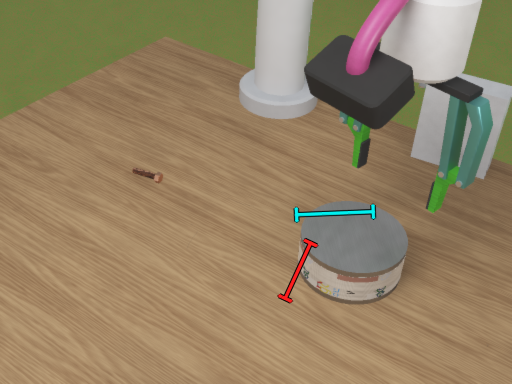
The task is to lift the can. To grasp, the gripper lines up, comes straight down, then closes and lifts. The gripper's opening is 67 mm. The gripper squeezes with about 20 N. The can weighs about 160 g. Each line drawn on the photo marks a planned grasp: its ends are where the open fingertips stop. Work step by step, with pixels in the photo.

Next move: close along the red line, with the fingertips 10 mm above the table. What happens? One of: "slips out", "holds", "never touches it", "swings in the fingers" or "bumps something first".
Open fingertips: (285, 298) and (310, 243)
Way in: a finger hits the can at (307, 218).
Answer: bumps something first
